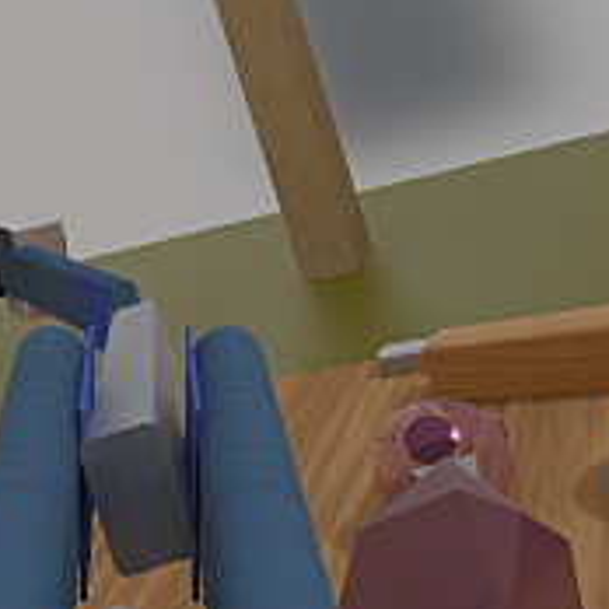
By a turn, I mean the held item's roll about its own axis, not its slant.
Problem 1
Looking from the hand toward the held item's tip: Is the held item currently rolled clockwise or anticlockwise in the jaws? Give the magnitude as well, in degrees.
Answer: Anticlockwise, 18°
